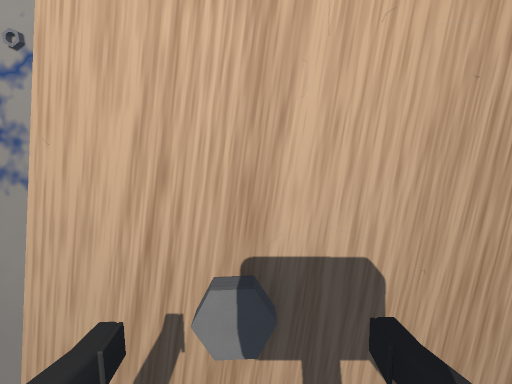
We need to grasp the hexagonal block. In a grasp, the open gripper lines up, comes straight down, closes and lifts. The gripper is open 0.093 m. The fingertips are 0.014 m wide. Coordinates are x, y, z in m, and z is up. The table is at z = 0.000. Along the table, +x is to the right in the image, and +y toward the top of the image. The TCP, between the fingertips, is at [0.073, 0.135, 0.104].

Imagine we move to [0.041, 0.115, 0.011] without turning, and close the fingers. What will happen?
A finger catches its edge, and pushes it aside.

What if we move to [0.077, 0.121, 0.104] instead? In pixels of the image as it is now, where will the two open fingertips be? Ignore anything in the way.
[138, 371] and [377, 367]

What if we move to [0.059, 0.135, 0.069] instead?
[122, 296] and [316, 293]
